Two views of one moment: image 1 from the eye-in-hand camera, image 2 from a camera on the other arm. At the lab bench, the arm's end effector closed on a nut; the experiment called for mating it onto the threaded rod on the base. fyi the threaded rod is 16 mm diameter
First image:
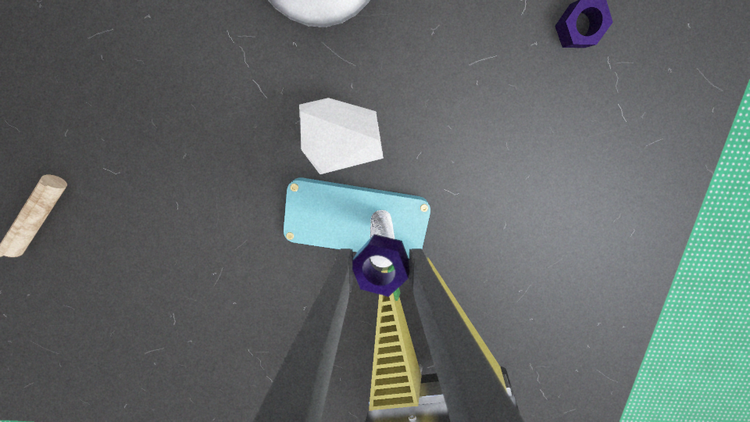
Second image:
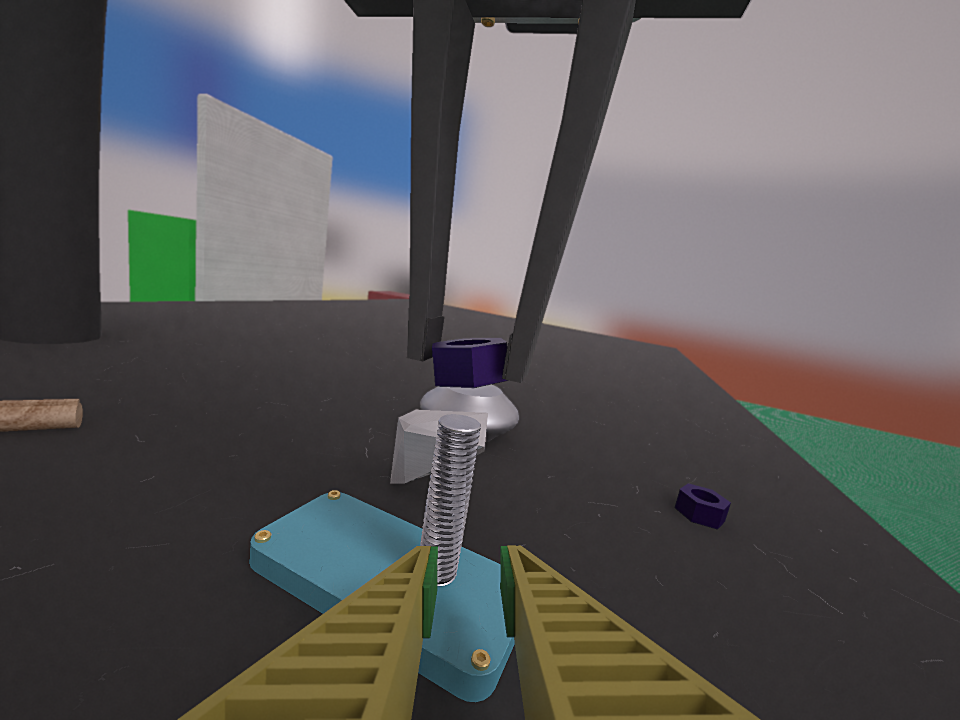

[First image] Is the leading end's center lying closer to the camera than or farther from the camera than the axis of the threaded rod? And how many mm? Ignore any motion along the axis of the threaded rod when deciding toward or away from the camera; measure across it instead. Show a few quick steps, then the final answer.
The first image: leading end at (384, 258), threaded rod at (383, 255)
The second image: leading end at (470, 379), threaded rod at (460, 421)
Let g be the gap along the axis, d the offset away from the first image's camera, and s the offset to the right in the first image
s ≈ 0.4 mm
In the first image it looks 1.6 mm out along the axis: 0.43 g + 0.9 d = 1.6
In the second image it looks 15.5 mm out along the axis: 0.93 g - 0.35 d - 0.07 s = 15.5
Solving: g = 14.7 mm, d = -5.3 mm
Final answer: 5.3 mm closer
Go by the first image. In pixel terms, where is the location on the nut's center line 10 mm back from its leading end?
(380, 267)
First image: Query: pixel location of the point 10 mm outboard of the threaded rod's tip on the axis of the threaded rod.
(383, 263)
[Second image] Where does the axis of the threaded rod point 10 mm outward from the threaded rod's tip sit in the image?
(464, 395)
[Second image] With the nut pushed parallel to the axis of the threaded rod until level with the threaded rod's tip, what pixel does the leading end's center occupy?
(464, 417)
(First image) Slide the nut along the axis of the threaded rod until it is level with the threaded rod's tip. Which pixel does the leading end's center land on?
(383, 247)
